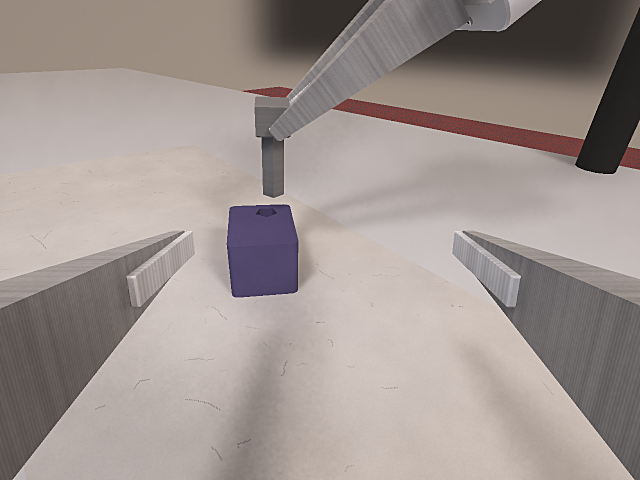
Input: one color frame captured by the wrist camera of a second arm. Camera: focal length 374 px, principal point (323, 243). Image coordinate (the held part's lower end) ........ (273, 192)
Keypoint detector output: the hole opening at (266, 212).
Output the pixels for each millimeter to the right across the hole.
1.4

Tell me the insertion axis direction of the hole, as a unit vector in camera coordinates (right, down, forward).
[-0.04, 0.86, 0.50]

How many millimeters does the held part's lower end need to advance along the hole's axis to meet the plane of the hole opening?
12 mm

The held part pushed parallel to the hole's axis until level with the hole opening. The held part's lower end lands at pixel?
(273, 208)

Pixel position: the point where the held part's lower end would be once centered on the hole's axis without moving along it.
(265, 196)

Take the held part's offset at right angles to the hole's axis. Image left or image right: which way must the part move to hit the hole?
Image left

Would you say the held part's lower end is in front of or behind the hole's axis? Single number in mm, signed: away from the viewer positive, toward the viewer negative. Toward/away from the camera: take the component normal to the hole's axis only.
+5

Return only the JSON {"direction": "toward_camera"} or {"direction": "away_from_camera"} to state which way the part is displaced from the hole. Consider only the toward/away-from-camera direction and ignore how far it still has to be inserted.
{"direction": "away_from_camera"}

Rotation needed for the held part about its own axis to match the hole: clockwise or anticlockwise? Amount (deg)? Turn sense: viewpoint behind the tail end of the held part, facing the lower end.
anticlockwise, 3°

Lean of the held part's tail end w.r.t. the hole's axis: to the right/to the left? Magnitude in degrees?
right, 1°

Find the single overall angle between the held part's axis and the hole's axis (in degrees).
5°
